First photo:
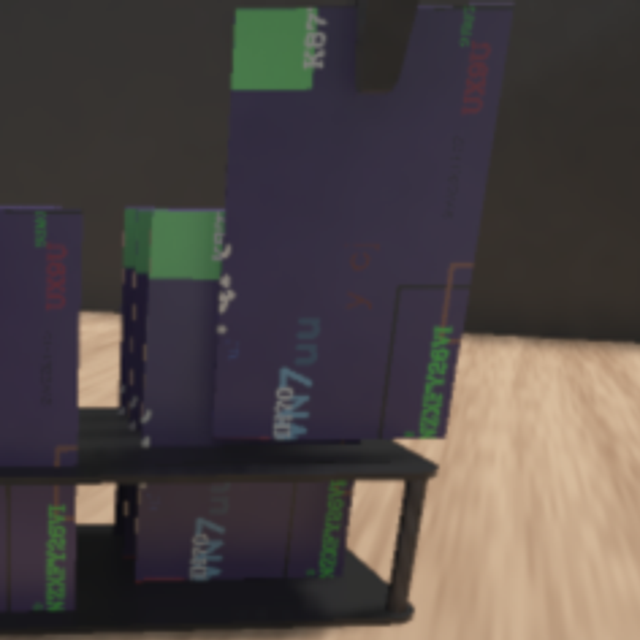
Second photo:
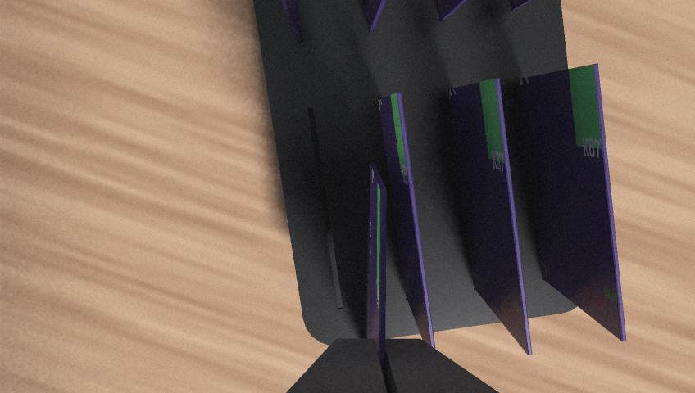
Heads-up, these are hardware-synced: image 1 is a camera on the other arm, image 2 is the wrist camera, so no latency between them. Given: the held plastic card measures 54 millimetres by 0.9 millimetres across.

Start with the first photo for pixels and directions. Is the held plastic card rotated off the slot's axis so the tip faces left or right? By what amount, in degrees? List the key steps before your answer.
Tip at (328, 439)
50 mm back along its center line: (352, 206)
If it were straight, that would be at (356, 205)
The difference has a component of 4.0 px left
At about 4.84 px/mm, that's 4.0 / 4.84 = 0.8 mm
Its tail end leans asin(0.8 / 50) = 1° that way, so its tip points right
Final answer: Right, 1°
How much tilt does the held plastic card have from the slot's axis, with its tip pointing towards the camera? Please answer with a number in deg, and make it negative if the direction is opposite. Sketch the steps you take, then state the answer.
If it were straight, the held plastic card would be seen about 78° from end-on
It's seen about 76° from end-on
Its tail end leans 78 - 76 = 2° closer to the camera, so its tip points farther from the camera
Final answer: -2
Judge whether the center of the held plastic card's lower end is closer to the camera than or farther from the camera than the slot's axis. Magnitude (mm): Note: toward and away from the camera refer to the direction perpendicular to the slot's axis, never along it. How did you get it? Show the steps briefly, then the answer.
Tip at (328, 439), slot at (274, 462)
Gap along the axis ≈ 3.1 mm
Pushed straight in, it lands at (326, 452)
Its miss has a component of 14.3 px farther from the camera
Scale that way ≈ 0.98 px/mm
Offset = 14.3 / 0.98 = 14.6 mm
Final answer: Farther, 14.6 mm
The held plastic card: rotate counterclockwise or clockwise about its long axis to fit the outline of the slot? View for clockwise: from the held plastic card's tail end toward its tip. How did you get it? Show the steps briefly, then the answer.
Across its tip, its midline runs from (218, 438) to (439, 439)
Matched to the slot, that would run from (220, 443) to (433, 435)
So it's rolled about 8° clockwise
Final answer: Counterclockwise
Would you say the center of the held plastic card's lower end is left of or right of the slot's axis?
Right
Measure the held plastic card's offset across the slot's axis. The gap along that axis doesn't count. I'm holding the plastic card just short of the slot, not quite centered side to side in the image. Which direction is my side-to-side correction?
Leftward.
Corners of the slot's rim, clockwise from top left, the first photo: (158, 463), (385, 460), (388, 462), (159, 464)
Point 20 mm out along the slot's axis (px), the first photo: (283, 371)
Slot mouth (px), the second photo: (325, 210)
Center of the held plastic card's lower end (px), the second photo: (371, 264)
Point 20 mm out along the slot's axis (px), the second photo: (324, 222)
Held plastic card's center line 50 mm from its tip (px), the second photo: (375, 315)
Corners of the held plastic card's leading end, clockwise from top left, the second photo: (370, 167), (373, 167), (372, 359), (369, 359)
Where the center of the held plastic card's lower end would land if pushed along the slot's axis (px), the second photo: (370, 262)
